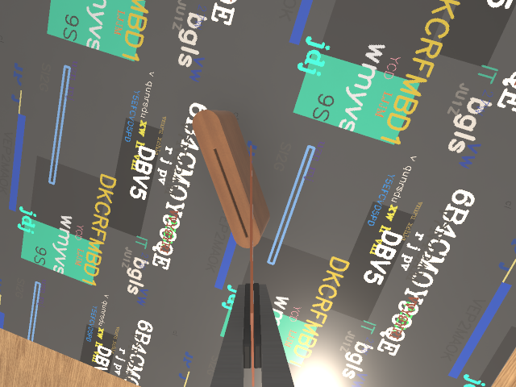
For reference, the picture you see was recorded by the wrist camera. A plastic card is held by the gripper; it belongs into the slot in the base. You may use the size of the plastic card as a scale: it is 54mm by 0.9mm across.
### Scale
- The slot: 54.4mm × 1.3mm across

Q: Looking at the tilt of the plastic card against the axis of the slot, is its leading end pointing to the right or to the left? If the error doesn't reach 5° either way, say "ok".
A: left

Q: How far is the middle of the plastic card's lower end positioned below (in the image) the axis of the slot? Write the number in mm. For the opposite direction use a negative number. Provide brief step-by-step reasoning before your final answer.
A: Leading end at [251, 189], slot at [231, 194]
Gap along the axis ≈ 12.3 mm
Pushed straight in, it lands at [255, 184]
Its miss has a component of 10.6 px toward the top of the picture
Scale that way ≈ 1.72 px/mm
Offset = 10.6 / 1.72 = 6.2 mm
Final answer: -6.2

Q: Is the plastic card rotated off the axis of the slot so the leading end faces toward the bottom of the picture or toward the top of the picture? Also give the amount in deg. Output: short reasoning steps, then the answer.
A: Leading end at [251, 189]
50 mm back along its center line: [252, 266]
If it were straight, that would be at [226, 217]
The difference has a component of 54.1 px toward the bottom of the picture
At about 2.36 px/mm, that's 54.1 / 2.36 = 22.9 mm
Its rear end leans asin(22.9 / 50) = 27° that way, so its leading end points toward the top of the picture
Final answer: up, 27°

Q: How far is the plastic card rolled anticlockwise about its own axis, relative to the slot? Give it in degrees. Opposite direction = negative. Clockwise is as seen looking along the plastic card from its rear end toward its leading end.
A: -22

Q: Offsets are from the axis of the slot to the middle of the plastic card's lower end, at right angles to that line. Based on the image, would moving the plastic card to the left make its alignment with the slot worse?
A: No
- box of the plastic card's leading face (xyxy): [249, 147, 252, 223]
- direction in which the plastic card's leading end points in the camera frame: [-0.02, -0.65, 0.76]
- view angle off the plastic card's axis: 40°
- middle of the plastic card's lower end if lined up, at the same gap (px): [225, 199]
